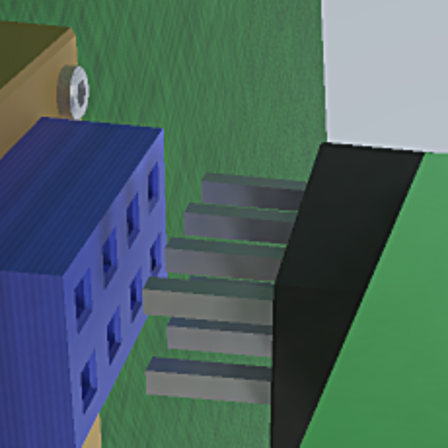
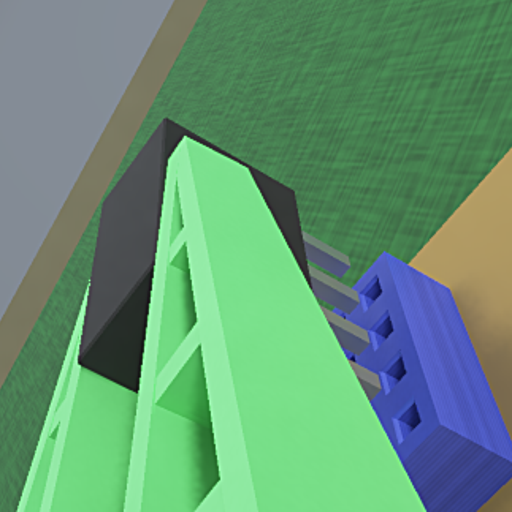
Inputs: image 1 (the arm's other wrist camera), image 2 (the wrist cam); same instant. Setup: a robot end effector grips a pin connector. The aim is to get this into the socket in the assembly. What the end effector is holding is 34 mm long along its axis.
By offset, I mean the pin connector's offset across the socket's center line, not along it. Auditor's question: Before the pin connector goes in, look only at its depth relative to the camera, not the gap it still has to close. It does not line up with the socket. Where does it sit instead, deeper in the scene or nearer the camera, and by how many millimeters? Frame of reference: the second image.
Deeper in the scene, 2 mm
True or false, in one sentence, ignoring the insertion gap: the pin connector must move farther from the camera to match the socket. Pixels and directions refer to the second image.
False, it must not move farther from the camera.
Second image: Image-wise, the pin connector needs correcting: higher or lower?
Lower
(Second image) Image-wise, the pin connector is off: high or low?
High
